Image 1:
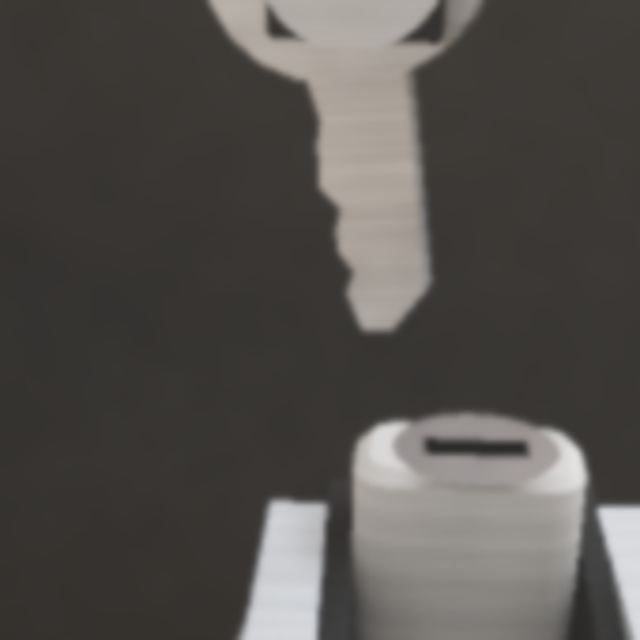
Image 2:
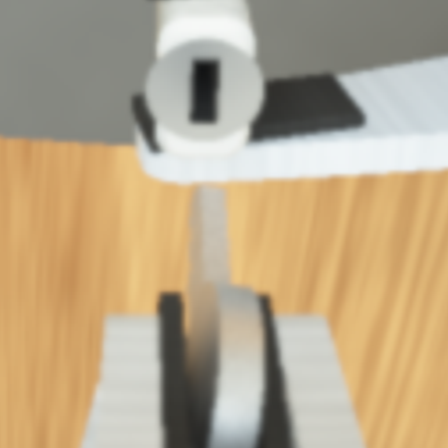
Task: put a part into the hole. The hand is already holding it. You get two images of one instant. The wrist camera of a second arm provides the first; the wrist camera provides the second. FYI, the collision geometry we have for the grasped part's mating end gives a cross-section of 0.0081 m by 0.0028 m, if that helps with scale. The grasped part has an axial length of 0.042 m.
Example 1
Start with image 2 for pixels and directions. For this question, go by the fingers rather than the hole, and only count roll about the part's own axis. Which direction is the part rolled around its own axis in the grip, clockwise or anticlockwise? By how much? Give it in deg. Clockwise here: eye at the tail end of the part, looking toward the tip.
10° clockwise

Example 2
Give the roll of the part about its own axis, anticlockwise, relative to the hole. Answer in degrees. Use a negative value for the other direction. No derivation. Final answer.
-10

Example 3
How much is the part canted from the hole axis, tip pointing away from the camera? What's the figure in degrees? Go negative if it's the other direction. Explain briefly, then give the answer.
If it were straight, the part would be seen about 32° from end-on
It's seen about 40° from end-on
Its tail end leans 40 - 32 = 8° further from the camera, so its tip points nearer to the camera
Answer: -8

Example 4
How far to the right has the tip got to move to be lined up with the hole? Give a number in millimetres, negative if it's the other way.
1.2

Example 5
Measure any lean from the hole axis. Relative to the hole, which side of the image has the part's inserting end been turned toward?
Right

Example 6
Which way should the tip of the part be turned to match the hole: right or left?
Left

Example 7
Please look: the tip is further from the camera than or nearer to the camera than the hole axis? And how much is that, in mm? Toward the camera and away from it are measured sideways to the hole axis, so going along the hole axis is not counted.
8.2 mm further
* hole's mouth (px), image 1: [476, 448]
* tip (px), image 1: [381, 323]
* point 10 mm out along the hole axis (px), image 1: [483, 334]
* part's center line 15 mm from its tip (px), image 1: [363, 138]
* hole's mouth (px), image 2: [204, 91]
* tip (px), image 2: [204, 196]
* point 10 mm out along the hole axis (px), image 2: [209, 131]
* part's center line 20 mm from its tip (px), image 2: [209, 322]
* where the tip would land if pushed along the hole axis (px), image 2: [200, 151]
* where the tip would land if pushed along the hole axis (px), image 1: [377, 443]

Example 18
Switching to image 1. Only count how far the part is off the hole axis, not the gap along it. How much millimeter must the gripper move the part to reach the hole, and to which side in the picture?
8.2 mm to the right

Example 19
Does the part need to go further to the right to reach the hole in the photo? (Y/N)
Y

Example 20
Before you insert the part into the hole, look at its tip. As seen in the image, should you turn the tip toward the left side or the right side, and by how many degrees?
The left side, 7 degrees

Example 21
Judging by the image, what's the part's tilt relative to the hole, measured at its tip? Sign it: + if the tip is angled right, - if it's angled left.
7°
